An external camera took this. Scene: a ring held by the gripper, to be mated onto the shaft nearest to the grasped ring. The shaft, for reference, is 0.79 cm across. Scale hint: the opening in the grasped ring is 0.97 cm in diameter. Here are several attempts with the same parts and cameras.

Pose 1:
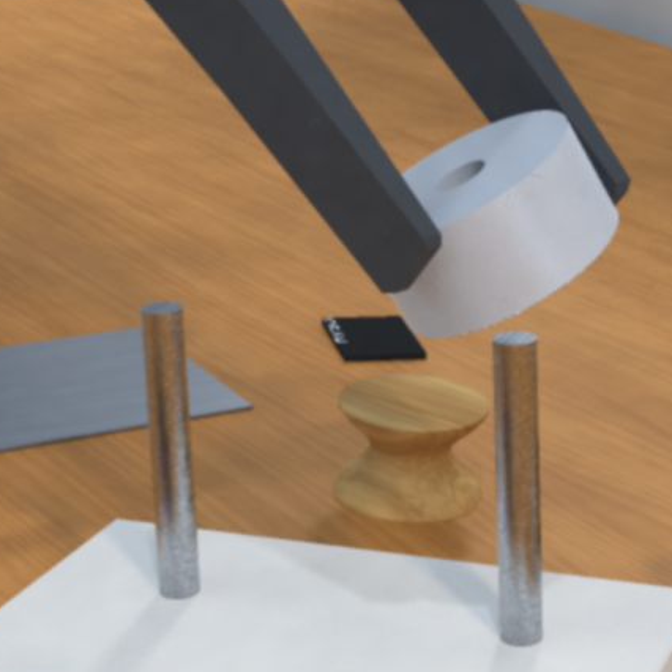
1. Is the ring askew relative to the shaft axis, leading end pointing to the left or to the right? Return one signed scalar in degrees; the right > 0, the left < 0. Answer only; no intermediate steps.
26
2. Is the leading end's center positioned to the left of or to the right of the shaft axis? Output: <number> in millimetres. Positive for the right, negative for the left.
0
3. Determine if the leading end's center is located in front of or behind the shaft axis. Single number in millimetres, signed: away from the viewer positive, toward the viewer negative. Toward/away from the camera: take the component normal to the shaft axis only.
0
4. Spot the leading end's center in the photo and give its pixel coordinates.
[512, 268]
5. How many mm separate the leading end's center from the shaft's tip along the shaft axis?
13 mm

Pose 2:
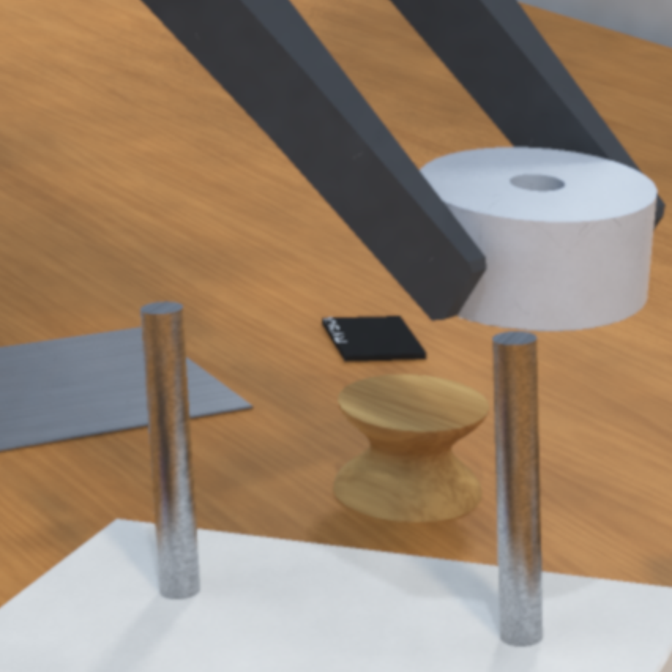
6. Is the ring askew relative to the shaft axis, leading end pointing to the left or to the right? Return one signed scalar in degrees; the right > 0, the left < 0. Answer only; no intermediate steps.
-5
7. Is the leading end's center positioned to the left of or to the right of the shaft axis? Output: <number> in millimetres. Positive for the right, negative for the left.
3
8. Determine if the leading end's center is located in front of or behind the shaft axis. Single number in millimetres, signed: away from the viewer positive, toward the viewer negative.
3
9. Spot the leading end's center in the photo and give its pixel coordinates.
[529, 287]
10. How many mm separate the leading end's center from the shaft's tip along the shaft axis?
8 mm

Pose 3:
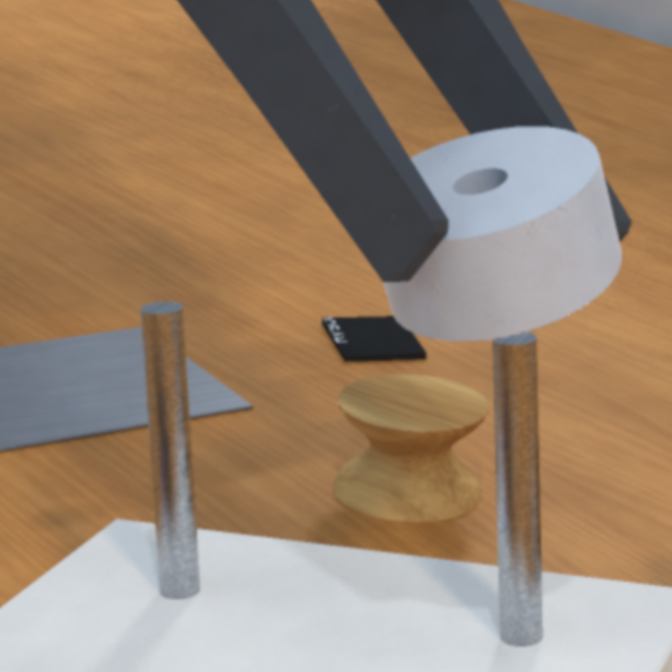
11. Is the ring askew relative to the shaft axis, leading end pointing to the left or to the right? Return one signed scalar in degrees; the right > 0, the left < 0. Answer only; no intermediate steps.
12
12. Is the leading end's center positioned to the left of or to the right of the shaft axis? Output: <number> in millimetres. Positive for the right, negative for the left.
-1
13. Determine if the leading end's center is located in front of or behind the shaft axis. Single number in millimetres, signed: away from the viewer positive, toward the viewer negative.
0
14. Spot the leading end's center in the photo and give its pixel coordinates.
[506, 279]
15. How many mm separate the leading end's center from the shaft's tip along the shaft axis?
11 mm

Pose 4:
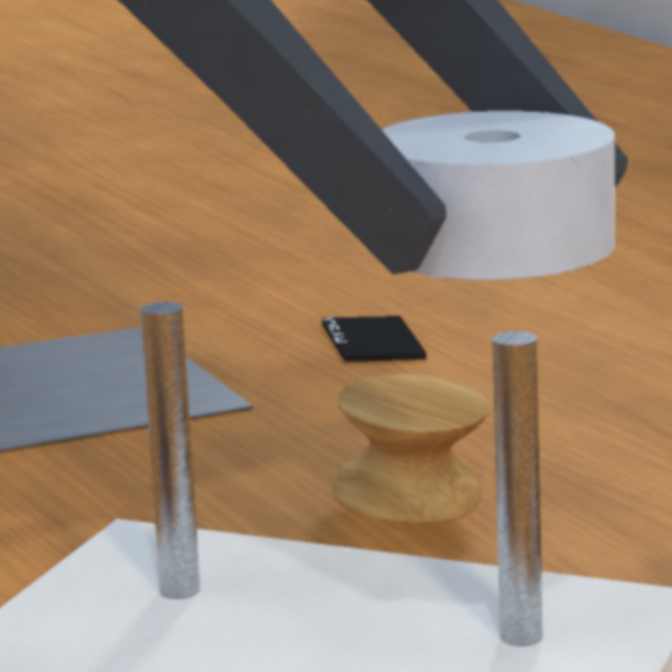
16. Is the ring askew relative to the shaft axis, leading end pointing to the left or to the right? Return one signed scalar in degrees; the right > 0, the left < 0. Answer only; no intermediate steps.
0
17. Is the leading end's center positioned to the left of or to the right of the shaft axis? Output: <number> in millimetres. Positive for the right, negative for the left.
-3
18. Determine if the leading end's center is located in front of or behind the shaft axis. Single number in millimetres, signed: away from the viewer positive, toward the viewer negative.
-3
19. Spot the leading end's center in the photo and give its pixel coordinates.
[495, 246]
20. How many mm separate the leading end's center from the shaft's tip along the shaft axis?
18 mm

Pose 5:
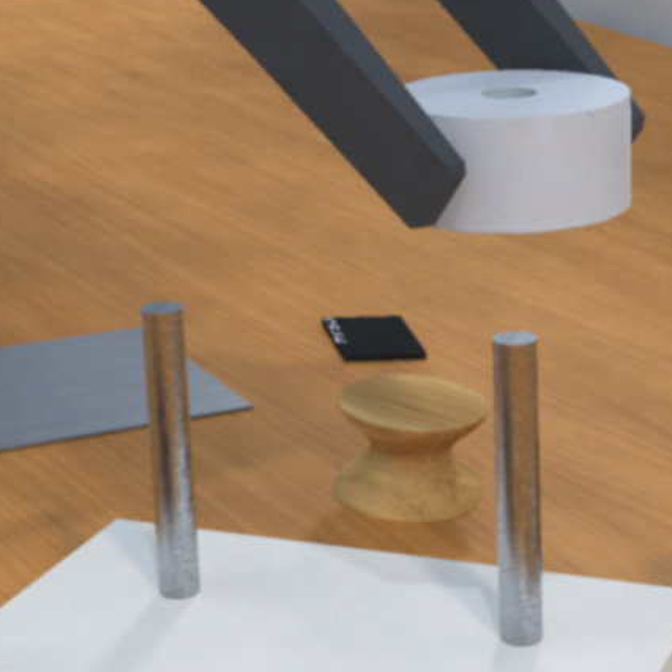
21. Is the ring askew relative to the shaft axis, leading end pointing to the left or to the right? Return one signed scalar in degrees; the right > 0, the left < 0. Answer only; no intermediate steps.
0
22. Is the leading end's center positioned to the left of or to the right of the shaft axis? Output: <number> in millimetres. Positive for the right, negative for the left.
0
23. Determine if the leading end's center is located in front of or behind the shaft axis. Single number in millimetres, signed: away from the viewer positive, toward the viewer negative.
0
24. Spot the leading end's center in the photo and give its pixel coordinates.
[511, 203]
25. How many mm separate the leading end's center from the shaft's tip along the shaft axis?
24 mm

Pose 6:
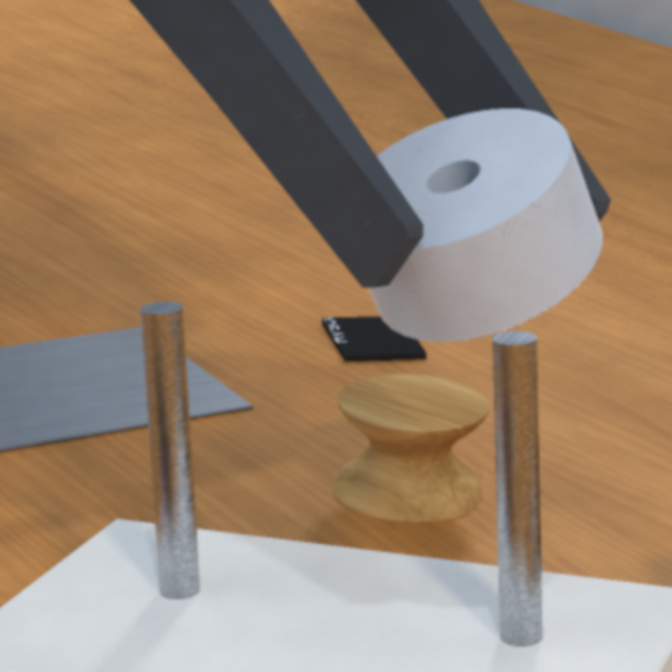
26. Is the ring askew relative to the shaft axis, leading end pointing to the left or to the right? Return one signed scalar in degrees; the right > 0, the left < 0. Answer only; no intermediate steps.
17
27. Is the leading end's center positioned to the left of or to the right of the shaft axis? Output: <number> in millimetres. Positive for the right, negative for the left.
-4
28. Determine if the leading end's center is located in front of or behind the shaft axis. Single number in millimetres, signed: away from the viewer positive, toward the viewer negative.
0
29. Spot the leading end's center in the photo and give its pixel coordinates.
[489, 267]
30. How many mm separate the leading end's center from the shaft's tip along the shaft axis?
13 mm

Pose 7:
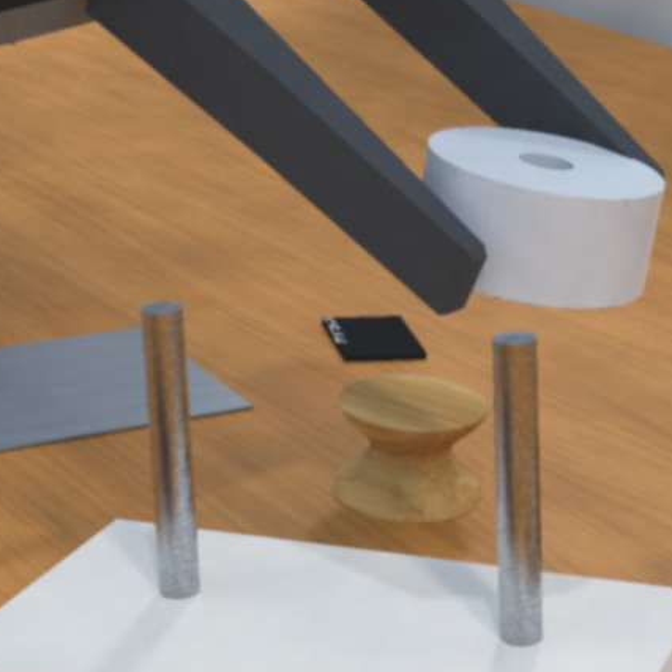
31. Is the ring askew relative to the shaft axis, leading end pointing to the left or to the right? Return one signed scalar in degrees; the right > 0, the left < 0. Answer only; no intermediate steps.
-12
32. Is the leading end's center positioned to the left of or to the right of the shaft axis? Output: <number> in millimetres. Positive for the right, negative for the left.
2
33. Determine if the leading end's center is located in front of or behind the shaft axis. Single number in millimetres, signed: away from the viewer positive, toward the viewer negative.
1
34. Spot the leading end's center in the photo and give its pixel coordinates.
[526, 267]
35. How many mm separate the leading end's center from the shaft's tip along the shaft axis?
13 mm

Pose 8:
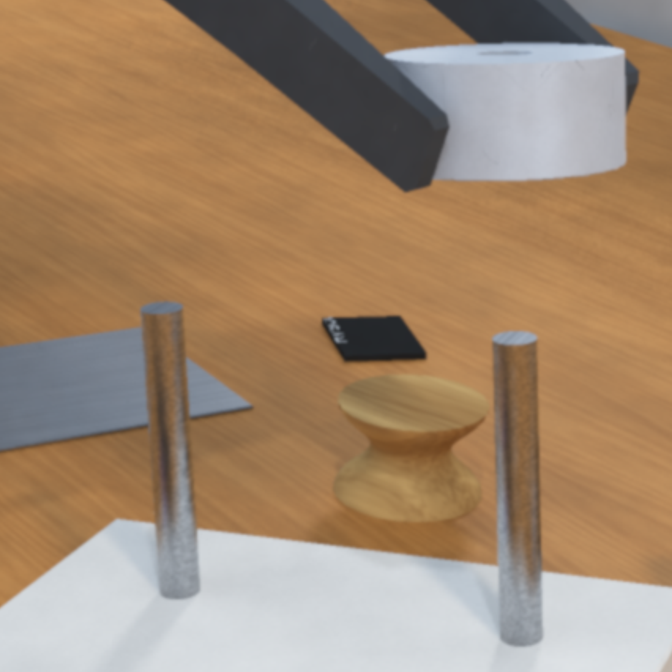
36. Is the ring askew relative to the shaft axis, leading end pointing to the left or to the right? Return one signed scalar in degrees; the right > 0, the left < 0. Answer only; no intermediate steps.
0
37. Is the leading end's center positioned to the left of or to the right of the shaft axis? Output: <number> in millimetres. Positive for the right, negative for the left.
-1
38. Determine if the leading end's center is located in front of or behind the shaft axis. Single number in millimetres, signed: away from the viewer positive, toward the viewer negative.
3
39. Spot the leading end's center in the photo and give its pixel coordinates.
[506, 164]
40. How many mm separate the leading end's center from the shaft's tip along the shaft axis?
31 mm
